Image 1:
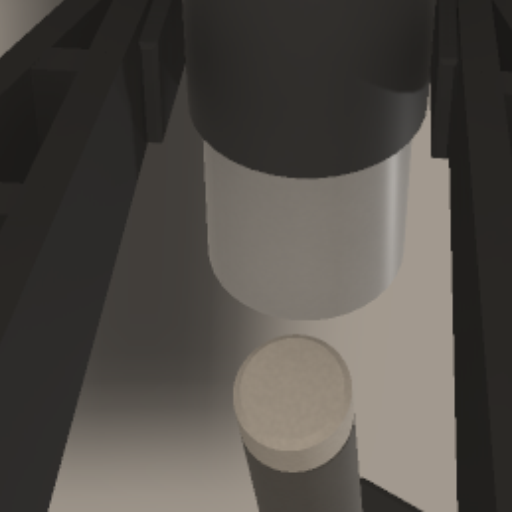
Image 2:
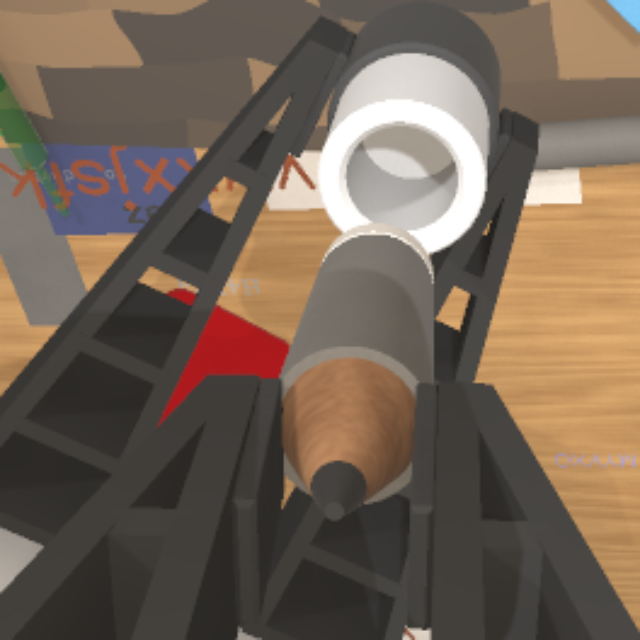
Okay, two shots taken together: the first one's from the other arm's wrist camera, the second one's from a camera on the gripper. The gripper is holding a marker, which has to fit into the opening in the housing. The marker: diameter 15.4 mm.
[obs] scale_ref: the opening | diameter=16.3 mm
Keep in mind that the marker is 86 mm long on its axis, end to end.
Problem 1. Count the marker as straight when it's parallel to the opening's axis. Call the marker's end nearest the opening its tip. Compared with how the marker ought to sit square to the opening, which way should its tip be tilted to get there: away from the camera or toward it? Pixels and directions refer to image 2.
Toward it
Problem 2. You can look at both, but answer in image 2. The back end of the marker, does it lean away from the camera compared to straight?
No
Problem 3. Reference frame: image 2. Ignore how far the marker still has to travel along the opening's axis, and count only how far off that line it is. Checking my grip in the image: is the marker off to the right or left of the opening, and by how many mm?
Left, 1 mm
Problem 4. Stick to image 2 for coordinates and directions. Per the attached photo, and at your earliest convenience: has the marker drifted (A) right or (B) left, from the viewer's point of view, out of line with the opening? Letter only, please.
B
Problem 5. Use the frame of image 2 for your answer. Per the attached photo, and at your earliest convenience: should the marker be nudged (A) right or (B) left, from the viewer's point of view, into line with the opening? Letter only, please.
A
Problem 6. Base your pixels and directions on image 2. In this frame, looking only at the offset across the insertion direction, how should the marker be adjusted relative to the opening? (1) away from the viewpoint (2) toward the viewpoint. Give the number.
2
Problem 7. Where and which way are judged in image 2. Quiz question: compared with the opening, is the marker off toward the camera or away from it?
Away from it
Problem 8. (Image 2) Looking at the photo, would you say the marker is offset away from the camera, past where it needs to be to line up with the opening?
Yes
